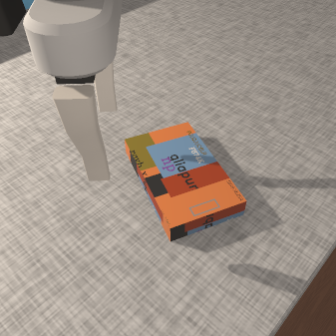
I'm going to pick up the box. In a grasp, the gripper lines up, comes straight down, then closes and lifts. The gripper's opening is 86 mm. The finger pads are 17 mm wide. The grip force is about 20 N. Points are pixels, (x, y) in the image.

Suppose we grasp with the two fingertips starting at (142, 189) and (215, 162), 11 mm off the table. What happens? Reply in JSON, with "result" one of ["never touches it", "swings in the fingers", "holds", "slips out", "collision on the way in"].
{"result": "holds"}
